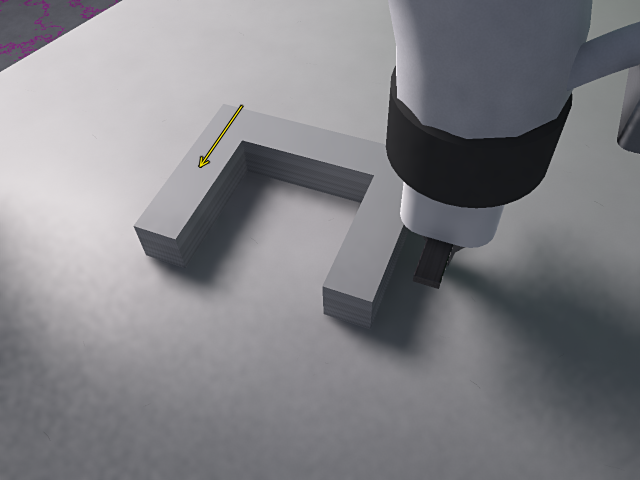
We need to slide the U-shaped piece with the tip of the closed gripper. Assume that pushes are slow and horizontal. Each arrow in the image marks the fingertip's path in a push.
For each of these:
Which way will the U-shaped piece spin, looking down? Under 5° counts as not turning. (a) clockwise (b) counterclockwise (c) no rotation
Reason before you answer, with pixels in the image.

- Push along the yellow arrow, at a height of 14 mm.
Center of mass: (297, 191)
Path: (241, 106) to (200, 166)
Looking along the push, its line passes 67 mm right of the center of mass.
Pushing on the right turns it counterclockwise.
Answer: b
